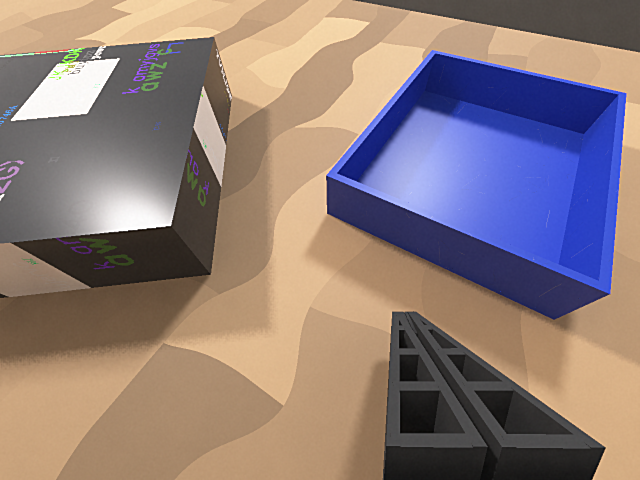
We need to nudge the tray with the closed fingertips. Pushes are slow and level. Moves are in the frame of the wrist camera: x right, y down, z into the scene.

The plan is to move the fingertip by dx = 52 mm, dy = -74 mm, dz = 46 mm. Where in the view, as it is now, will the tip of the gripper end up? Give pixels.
[466, 174]

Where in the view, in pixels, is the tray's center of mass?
[474, 160]

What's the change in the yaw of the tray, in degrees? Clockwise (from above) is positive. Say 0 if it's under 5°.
0

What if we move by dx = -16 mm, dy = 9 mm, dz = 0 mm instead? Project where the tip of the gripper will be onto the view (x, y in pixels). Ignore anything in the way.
[365, 341]
